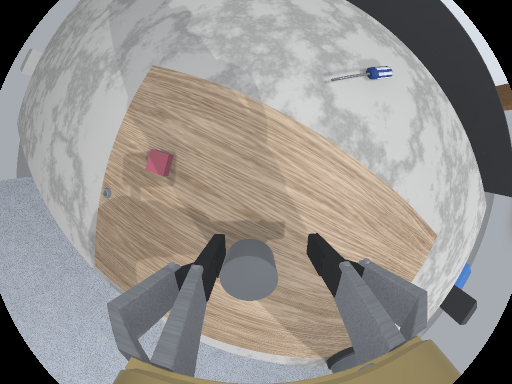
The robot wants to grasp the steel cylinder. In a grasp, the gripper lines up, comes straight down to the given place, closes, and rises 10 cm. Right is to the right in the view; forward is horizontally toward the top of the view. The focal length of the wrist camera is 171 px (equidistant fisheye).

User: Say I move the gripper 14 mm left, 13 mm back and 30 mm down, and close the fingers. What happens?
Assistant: It slips out as the fingers close.

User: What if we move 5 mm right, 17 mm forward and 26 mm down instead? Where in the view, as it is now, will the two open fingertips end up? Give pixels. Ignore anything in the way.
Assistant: (234, 217) and (306, 217)

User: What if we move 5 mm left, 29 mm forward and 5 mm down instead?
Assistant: (218, 211) and (302, 211)
